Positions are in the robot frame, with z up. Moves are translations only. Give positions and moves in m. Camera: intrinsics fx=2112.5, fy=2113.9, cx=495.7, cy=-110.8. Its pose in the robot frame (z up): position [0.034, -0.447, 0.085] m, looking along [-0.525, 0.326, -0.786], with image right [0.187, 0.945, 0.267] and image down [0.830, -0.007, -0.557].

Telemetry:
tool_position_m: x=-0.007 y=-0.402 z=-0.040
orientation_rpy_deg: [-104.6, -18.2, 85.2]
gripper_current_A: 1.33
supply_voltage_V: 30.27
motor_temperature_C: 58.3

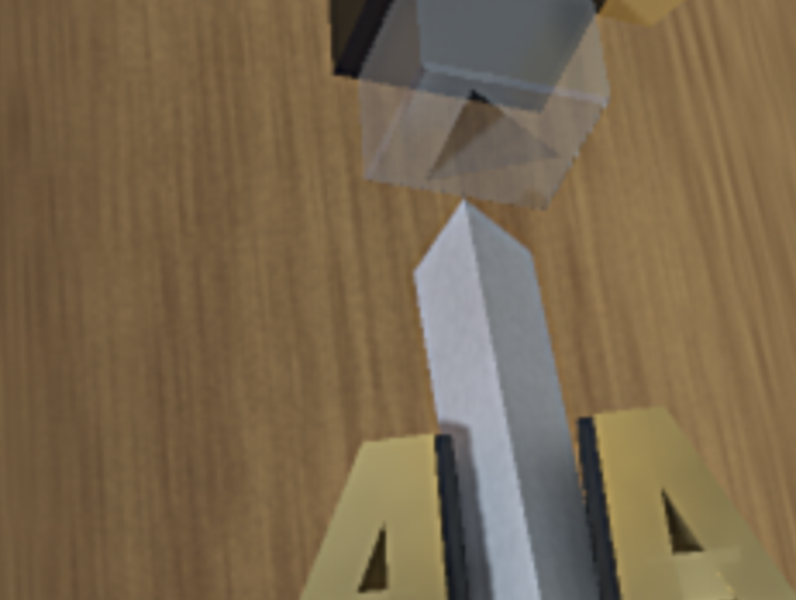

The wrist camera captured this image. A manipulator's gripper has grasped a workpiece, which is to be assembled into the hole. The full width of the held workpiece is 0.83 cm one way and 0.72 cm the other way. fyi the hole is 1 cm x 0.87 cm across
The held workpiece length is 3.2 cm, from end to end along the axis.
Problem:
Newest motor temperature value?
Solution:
58.3 C
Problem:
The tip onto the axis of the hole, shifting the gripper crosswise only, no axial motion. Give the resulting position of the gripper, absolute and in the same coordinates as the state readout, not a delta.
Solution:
x=-0.008 y=-0.401 z=-0.037
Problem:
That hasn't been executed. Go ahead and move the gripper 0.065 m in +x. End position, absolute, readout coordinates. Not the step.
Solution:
x=0.058 y=-0.402 z=-0.040
